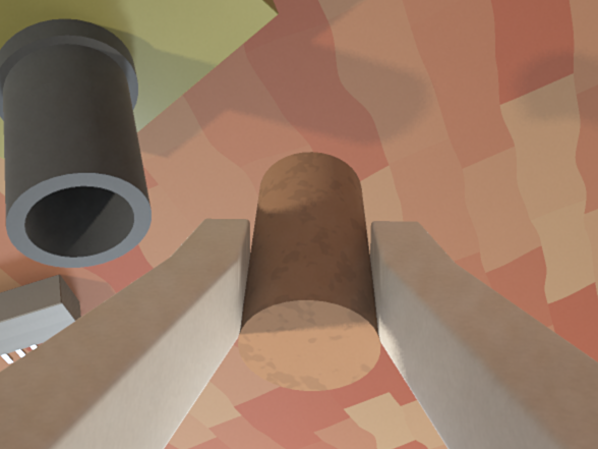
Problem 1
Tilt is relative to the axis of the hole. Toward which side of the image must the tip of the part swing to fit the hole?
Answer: Left

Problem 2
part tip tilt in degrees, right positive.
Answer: 15

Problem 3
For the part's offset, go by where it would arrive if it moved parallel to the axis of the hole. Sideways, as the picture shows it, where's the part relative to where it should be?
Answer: Too far right

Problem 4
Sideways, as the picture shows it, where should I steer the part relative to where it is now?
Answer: Further left

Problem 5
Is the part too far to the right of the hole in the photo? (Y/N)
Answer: Y

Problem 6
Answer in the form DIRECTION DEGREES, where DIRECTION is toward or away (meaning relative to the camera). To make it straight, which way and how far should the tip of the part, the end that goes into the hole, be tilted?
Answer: toward 10

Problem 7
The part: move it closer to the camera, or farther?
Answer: Farther

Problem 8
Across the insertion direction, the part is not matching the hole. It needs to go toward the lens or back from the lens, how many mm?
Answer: Back from the lens, 0.9 mm.
